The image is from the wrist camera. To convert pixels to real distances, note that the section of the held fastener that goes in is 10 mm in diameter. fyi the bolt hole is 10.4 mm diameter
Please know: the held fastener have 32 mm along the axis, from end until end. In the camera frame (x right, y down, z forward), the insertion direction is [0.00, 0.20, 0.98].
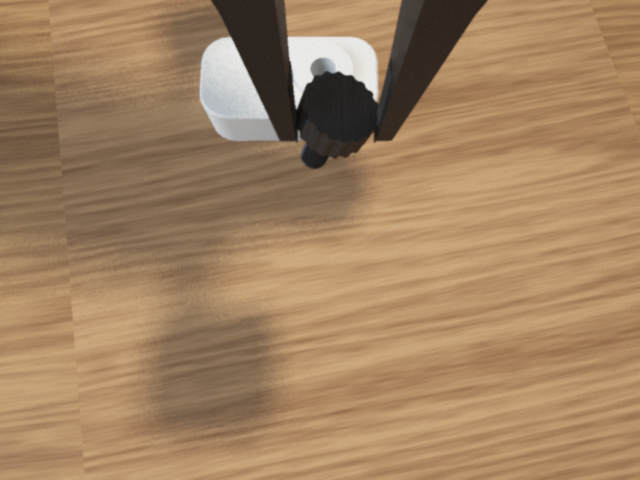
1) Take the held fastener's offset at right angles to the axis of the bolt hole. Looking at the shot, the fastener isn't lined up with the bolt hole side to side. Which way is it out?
Left
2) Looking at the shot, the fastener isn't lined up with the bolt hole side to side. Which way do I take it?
Right
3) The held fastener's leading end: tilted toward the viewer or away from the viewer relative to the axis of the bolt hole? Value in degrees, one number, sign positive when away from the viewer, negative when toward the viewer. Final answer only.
-5
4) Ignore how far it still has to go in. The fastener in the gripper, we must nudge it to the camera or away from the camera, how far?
Away from the camera, 40.8 mm.
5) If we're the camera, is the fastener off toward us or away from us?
toward us
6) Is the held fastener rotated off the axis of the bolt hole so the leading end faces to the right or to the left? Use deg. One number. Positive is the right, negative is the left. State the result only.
-16
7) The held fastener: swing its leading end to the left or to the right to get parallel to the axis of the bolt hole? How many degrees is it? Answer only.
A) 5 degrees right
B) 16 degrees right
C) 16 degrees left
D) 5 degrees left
B
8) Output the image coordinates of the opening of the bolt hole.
[323, 68]
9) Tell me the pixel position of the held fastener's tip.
[313, 157]
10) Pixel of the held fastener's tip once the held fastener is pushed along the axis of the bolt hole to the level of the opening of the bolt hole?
[313, 165]
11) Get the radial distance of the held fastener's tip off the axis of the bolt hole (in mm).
41.0 mm
